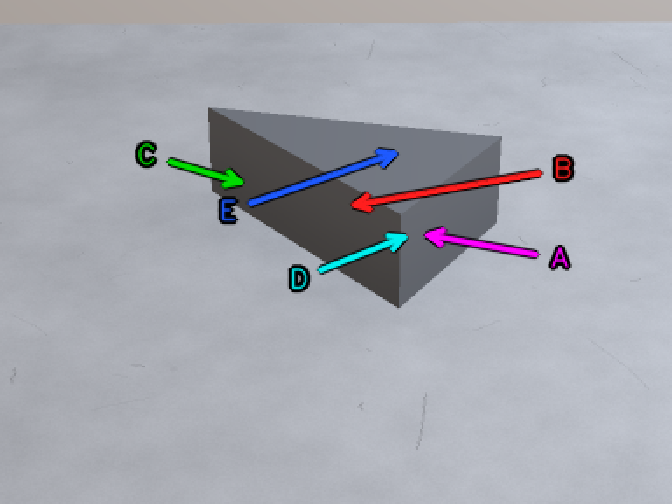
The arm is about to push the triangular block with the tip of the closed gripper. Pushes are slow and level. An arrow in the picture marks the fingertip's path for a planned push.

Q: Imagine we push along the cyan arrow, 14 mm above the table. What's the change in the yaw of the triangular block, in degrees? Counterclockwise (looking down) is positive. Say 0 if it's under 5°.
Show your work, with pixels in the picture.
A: The push goes from (320, 270) to (403, 237).
In the picture, it goes mostly right.
The center of mass is at (366, 194). Projected to the push's height, it's at (366, 205).
The push's line passes below the center of mass.
Pushing right, below the center of mass, turns it counterclockwise.
Answer: 30
